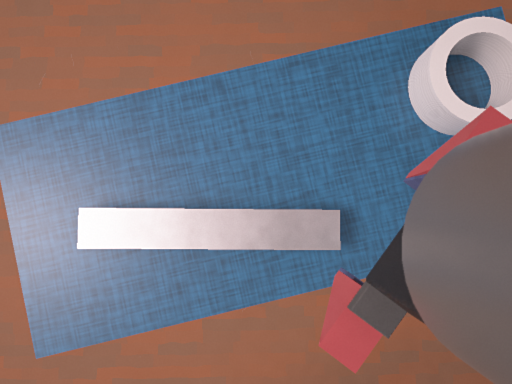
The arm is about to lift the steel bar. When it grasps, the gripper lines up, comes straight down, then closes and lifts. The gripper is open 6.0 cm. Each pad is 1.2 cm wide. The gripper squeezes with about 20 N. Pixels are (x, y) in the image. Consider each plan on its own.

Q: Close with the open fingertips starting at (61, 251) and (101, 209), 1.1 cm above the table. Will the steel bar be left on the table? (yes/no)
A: yes

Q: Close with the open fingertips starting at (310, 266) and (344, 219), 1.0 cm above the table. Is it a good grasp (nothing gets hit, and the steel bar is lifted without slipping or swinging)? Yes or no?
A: No
